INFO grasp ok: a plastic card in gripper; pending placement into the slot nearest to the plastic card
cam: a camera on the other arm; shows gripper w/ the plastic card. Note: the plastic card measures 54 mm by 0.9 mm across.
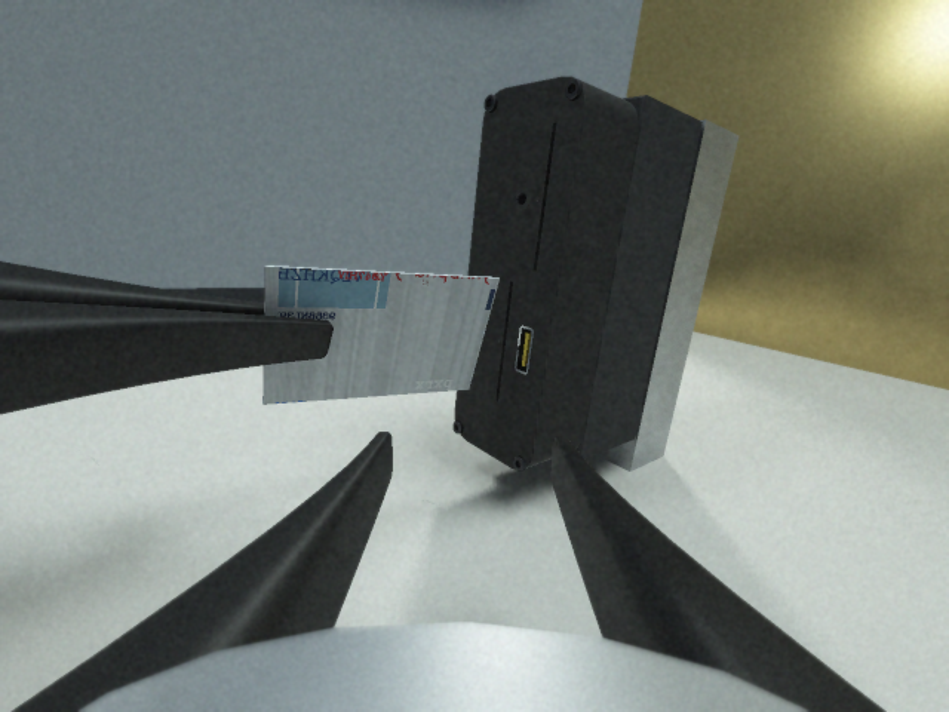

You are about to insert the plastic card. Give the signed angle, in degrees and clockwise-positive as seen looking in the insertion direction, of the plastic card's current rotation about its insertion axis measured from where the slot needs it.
+16°

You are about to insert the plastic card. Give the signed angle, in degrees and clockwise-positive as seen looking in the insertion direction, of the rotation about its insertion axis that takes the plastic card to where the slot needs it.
-16°

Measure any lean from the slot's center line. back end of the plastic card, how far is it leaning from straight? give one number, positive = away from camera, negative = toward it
+12°

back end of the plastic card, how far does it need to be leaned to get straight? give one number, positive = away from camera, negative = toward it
-12°

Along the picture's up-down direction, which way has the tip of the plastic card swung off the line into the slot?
Downward

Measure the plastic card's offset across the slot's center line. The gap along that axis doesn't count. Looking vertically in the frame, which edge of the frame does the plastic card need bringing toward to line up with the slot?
The bottom edge

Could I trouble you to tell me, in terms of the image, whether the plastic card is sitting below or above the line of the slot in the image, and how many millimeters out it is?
Above, 3.7 mm
